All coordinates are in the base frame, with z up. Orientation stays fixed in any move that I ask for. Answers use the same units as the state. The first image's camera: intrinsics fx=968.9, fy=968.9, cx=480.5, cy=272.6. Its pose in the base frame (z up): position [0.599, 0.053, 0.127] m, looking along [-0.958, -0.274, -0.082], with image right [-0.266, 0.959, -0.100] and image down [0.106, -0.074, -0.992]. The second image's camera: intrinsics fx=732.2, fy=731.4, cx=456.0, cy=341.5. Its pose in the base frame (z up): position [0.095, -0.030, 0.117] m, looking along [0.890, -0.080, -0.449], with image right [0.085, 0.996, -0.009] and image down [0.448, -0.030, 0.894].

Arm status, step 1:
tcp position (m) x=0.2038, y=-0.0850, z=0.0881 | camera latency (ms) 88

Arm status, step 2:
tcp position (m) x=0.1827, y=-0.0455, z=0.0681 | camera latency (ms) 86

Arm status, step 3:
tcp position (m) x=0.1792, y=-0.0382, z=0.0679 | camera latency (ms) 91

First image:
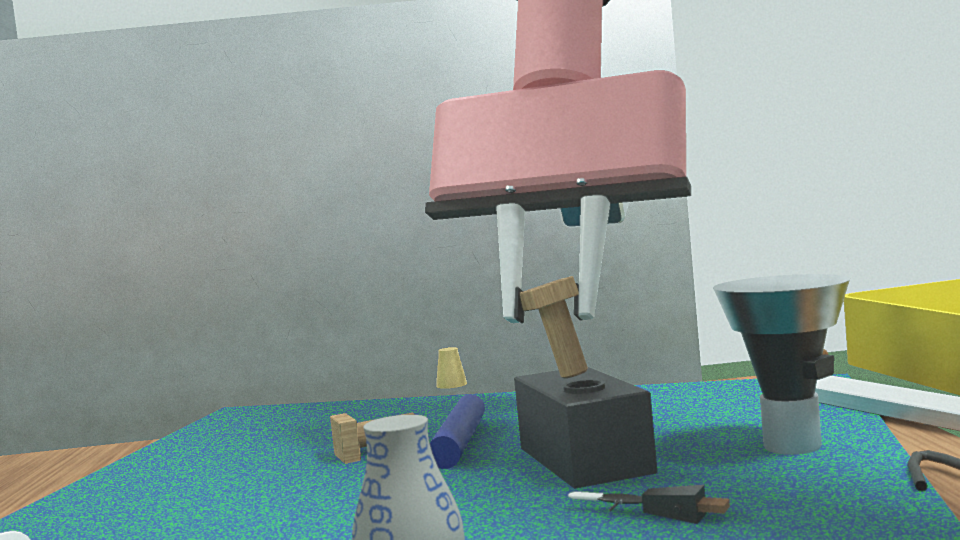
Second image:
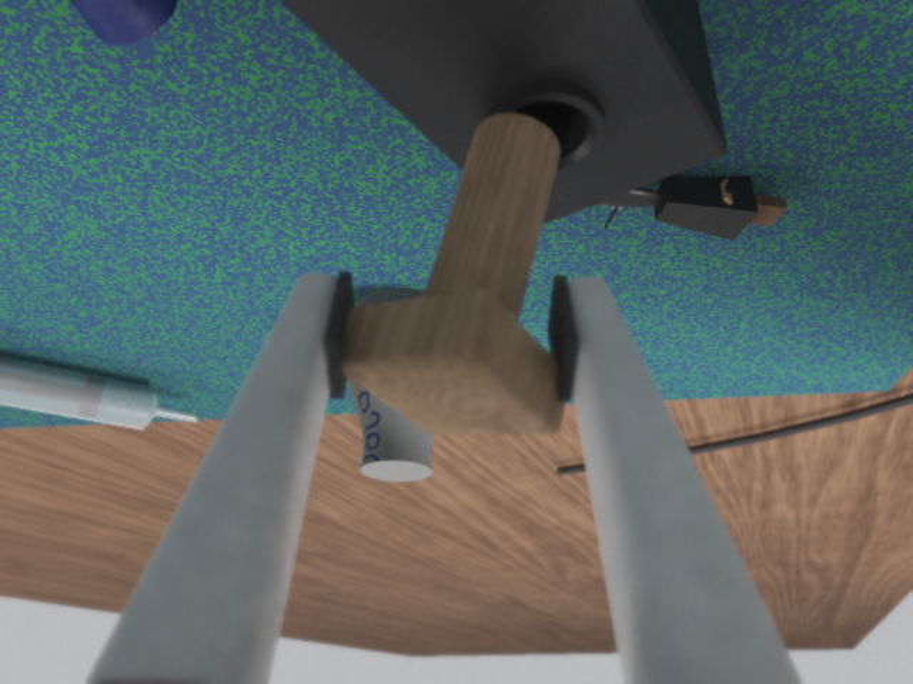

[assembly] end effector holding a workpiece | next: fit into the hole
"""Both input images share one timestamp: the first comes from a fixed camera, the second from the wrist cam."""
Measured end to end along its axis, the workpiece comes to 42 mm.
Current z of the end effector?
0.0679

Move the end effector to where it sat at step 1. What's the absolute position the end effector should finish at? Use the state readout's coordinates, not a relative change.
x=0.2038, y=-0.0850, z=0.0881

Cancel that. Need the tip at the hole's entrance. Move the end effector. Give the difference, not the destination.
x=0.0037, y=0.0041, z=-0.0035

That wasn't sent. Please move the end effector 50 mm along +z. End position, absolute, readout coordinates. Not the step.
x=0.1792, y=-0.0382, z=0.1179
